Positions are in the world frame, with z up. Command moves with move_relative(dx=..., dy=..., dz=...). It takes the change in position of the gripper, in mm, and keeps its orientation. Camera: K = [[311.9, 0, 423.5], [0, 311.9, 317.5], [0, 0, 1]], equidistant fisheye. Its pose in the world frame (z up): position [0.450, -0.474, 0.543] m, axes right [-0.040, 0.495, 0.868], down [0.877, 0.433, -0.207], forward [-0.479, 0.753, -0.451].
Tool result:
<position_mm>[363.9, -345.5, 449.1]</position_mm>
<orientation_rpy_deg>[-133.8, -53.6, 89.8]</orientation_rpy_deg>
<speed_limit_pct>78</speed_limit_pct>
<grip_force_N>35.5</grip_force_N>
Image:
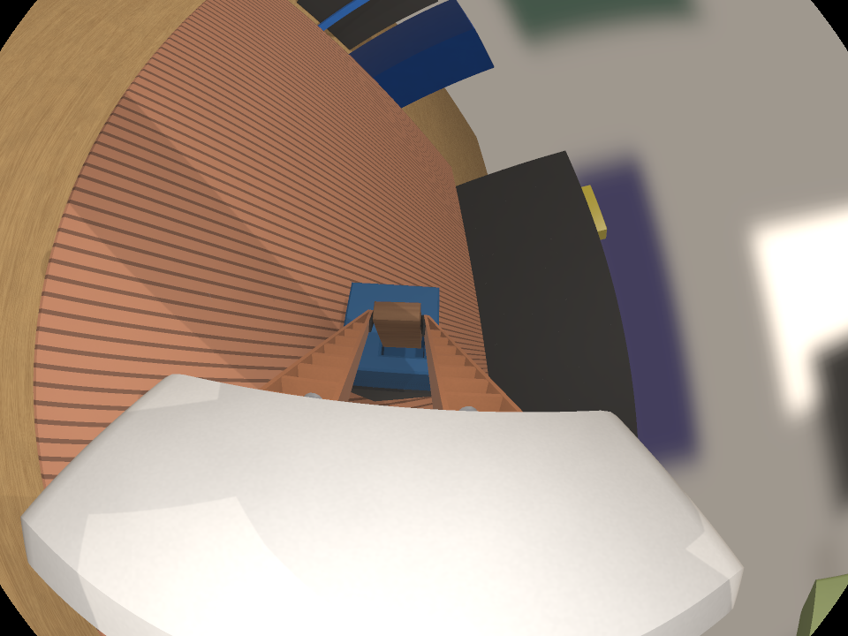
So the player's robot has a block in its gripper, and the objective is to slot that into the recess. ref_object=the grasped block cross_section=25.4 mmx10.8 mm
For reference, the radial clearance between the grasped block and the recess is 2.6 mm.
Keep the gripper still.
move_relative(dx=0.0, dy=0.0, dz=0.0)
